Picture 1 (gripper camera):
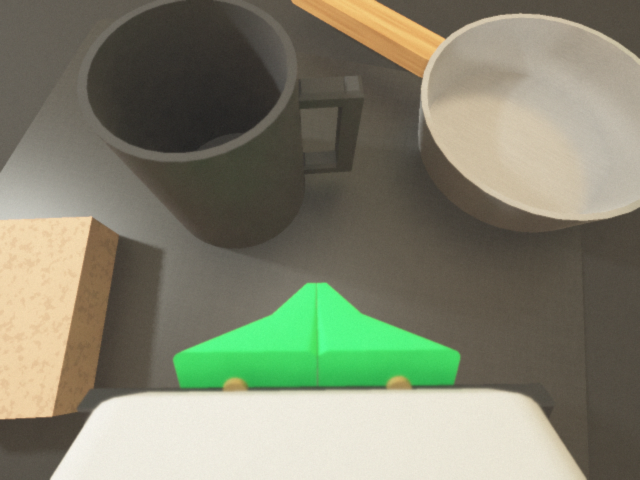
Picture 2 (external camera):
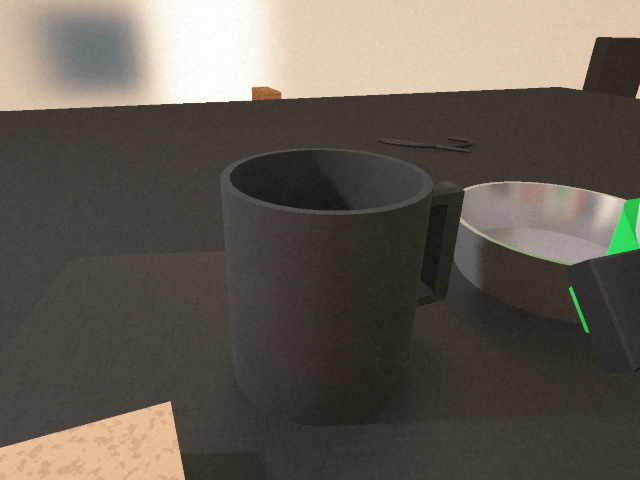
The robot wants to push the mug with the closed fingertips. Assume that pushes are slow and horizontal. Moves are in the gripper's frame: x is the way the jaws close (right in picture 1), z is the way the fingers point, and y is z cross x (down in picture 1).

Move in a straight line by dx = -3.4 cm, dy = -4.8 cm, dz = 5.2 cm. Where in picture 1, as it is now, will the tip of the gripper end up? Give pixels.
(235, 133)

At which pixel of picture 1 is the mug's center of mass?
(235, 149)

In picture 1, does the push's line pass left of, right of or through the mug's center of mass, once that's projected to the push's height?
Through it

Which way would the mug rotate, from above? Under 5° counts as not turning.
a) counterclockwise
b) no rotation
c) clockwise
b
